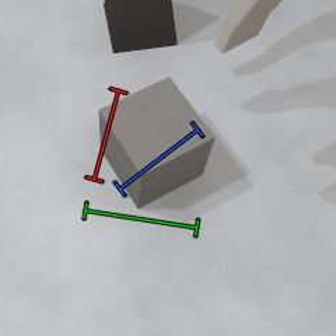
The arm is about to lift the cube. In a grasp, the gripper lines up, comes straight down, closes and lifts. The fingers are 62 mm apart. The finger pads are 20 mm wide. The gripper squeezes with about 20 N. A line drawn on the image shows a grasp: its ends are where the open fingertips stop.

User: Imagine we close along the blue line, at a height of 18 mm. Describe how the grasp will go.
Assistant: It's held firmly, and lifts cleanly.
